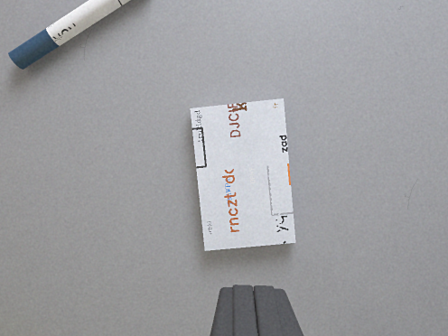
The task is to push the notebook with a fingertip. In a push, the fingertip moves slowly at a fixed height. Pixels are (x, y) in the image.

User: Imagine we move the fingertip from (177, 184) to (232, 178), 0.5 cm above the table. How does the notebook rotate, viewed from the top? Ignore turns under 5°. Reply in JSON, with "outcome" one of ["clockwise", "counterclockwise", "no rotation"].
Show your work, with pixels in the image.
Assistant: In the image, it goes mostly right.
The center of mass is at (243, 176).
The push's line passes through the center of mass.
Pushing right, through the center of mass, slides it with almost no turn.
Answer: {"outcome": "no rotation"}
